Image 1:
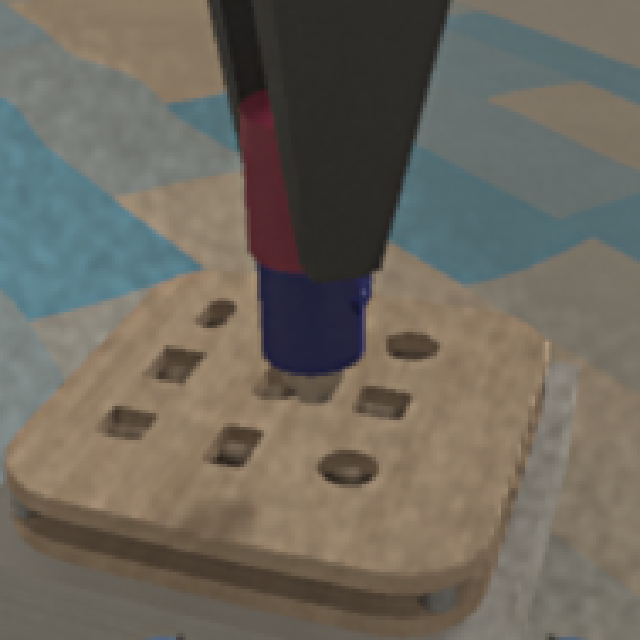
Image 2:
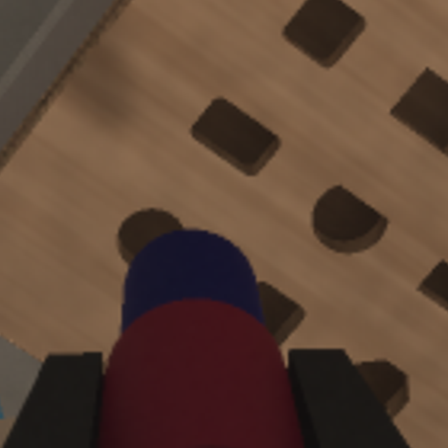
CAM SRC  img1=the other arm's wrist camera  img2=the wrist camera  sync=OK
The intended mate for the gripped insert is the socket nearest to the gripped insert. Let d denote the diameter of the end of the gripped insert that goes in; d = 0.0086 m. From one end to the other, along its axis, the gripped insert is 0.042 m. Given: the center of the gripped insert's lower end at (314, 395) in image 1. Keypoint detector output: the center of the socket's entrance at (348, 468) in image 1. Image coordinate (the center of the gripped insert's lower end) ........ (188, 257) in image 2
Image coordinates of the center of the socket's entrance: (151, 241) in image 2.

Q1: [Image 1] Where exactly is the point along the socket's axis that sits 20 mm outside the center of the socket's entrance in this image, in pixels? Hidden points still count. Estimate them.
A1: (351, 345)

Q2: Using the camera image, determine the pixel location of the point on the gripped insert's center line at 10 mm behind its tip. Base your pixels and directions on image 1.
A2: (312, 333)

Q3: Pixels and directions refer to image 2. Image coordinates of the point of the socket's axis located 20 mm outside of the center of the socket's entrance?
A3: (151, 336)

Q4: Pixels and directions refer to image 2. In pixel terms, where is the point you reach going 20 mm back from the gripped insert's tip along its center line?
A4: (194, 360)

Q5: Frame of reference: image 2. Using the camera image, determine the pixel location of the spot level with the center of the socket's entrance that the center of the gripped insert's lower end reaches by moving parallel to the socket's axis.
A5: (185, 214)

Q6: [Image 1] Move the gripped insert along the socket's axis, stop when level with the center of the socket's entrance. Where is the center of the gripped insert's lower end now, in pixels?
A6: (314, 456)

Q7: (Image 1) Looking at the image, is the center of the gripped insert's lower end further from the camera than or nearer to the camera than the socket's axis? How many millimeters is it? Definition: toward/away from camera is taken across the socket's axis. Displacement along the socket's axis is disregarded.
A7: Further, 3 mm
